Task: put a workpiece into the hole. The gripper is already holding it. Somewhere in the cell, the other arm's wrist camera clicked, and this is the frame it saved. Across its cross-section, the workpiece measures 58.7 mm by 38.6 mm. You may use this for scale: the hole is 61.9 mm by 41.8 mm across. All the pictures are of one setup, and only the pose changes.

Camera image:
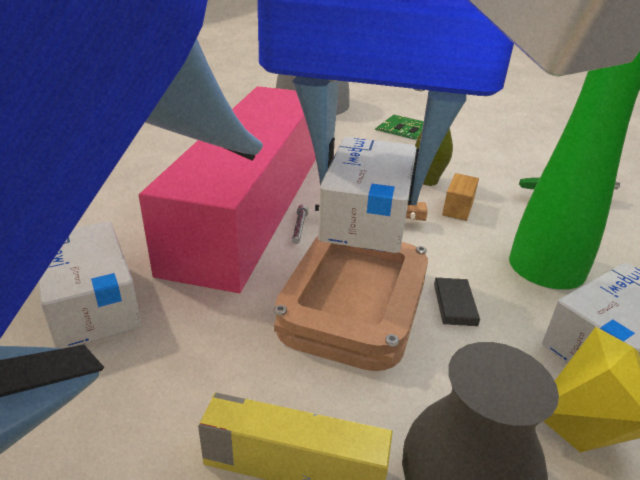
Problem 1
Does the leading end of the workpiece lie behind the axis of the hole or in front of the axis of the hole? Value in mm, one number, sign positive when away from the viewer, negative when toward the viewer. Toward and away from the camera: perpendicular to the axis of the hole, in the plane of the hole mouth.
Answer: +14

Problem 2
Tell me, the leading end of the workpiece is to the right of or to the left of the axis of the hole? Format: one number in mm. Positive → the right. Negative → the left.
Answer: +3

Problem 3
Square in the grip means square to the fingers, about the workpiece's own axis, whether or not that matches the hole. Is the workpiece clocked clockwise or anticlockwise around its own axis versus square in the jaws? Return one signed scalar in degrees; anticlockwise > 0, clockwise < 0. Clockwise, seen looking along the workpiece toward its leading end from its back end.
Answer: 0

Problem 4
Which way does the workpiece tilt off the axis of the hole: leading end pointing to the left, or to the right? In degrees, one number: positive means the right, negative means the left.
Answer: 0

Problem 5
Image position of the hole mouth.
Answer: (354, 277)

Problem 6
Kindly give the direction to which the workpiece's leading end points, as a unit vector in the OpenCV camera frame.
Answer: [-0.03, 0.83, 0.56]

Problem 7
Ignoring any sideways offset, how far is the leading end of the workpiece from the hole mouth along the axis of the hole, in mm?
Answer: 29 mm

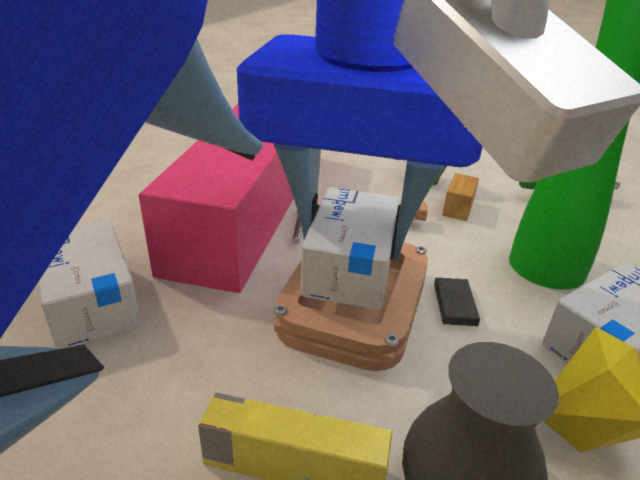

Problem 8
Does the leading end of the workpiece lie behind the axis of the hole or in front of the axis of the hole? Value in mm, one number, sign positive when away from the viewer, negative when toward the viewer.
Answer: 0

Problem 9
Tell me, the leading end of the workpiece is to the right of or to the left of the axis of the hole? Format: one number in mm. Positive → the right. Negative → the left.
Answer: -3

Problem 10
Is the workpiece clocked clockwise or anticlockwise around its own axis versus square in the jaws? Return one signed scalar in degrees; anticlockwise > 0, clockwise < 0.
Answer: 0

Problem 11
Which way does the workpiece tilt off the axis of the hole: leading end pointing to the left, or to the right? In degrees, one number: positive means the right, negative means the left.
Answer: 0

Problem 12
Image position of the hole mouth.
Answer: (354, 277)

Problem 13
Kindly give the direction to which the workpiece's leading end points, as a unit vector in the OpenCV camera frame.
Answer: [-0.04, 0.83, 0.56]

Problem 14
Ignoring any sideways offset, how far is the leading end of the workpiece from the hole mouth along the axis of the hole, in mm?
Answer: 6 mm

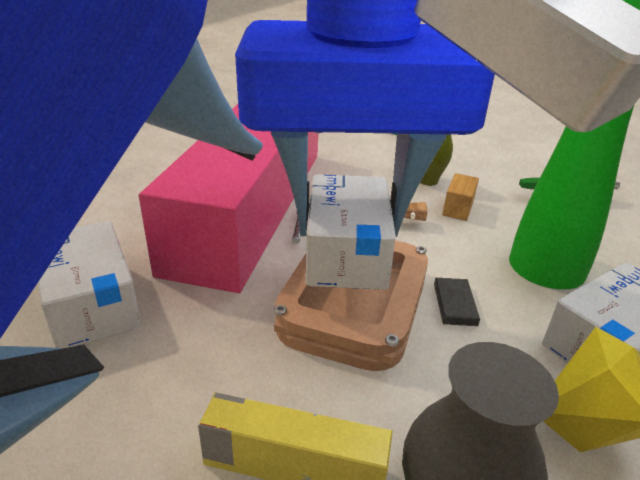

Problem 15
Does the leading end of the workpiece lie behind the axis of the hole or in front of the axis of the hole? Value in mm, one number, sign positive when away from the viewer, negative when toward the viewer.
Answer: +3

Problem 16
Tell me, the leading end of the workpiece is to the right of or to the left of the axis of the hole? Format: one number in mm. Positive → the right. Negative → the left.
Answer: -5

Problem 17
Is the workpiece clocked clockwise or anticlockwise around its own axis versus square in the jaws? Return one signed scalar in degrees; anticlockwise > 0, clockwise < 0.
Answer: -4

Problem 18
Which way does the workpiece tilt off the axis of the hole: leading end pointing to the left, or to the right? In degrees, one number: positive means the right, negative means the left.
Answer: +1

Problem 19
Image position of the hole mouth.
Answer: (354, 277)

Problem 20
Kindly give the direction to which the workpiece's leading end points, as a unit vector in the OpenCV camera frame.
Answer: [-0.03, 0.83, 0.55]

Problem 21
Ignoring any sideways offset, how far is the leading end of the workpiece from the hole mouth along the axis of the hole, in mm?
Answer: 13 mm

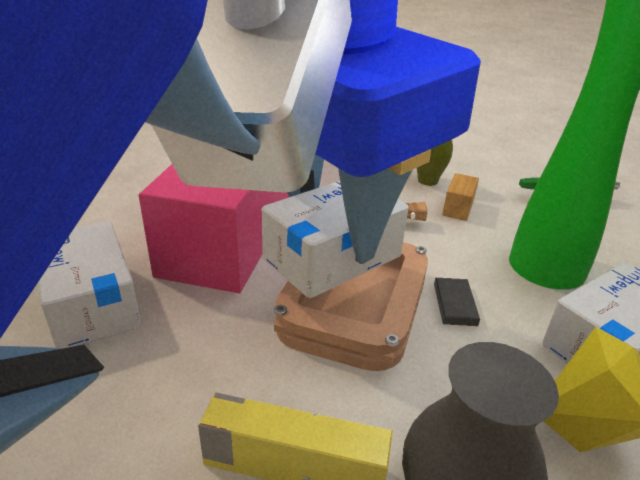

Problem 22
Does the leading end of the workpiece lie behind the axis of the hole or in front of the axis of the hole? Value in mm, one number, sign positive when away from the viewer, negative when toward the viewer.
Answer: -6

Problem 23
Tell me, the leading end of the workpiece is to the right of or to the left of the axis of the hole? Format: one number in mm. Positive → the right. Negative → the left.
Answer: -12

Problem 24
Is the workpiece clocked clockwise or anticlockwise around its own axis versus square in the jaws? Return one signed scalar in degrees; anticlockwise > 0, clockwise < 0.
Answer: 0

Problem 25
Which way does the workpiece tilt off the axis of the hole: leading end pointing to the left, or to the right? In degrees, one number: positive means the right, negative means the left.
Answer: 0

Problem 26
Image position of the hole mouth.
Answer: (354, 277)

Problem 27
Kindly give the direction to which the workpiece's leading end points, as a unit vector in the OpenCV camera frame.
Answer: [-0.04, 0.84, 0.55]

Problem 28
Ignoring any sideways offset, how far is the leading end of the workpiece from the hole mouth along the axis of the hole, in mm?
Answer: 16 mm

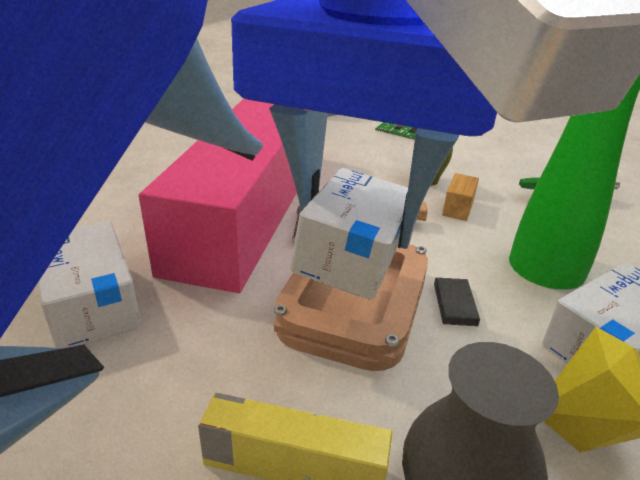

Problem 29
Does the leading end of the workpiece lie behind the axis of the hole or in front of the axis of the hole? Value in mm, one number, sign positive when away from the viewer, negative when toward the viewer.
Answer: -14

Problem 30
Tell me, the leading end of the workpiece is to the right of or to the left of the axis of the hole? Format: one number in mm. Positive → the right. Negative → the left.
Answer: -4

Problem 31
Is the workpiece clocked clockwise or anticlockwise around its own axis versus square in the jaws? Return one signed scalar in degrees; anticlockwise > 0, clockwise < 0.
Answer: 0

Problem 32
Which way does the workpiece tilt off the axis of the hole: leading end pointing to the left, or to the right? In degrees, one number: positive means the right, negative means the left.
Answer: -7

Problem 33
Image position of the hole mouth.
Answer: (354, 277)

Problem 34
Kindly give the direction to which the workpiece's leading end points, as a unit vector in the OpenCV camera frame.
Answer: [-0.18, 0.84, 0.51]

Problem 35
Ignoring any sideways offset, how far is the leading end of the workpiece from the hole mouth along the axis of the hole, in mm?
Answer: 24 mm

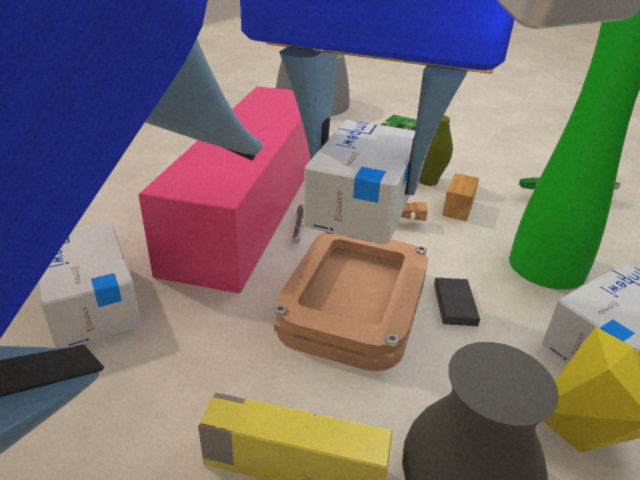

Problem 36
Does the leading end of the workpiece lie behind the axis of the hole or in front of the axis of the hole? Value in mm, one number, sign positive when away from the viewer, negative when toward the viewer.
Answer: 0

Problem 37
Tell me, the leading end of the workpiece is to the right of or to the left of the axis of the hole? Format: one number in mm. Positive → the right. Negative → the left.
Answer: 0

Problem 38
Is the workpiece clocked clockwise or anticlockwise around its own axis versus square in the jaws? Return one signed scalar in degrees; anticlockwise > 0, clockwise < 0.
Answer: 0

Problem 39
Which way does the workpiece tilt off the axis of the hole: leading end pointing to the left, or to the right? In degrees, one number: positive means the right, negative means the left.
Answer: 0

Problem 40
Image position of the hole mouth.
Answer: (354, 277)

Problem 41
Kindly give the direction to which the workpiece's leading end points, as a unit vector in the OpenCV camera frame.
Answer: [-0.04, 0.83, 0.56]

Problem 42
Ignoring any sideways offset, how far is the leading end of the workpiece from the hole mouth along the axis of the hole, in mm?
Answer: 43 mm

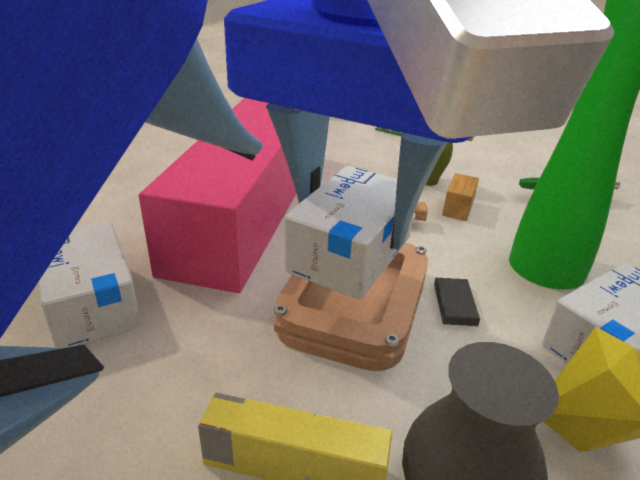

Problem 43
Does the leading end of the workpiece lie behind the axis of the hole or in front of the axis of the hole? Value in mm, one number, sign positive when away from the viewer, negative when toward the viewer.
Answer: -12

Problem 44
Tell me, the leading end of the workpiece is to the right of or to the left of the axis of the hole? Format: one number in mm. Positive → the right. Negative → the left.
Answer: -3

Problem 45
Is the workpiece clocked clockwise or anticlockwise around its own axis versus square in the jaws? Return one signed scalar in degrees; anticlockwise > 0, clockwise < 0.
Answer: -3

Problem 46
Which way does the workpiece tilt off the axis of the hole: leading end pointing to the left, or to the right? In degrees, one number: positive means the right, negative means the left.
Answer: 0

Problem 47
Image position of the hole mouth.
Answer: (354, 277)

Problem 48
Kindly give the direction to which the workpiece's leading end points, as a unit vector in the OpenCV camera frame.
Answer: [-0.04, 0.83, 0.56]

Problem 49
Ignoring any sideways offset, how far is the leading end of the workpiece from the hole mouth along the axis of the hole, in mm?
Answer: 24 mm

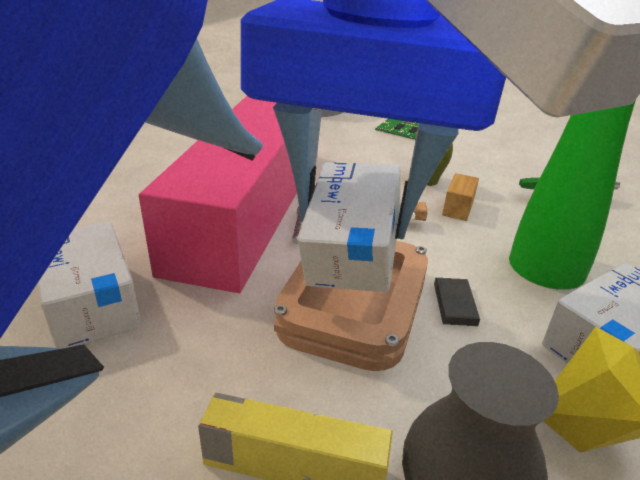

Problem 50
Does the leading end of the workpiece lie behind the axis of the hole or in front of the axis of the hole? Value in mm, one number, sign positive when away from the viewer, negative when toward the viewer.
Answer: -3

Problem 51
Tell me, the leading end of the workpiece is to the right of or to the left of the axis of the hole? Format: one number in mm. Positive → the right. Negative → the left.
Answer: -1

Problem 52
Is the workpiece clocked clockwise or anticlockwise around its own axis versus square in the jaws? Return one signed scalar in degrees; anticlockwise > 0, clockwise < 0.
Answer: +1

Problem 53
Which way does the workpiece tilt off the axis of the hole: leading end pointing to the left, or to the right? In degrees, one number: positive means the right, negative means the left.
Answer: +7

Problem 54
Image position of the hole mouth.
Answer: (354, 277)

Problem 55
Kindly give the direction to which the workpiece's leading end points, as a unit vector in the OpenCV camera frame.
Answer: [0.10, 0.74, 0.66]

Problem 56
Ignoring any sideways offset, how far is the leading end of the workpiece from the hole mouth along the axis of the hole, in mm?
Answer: 21 mm
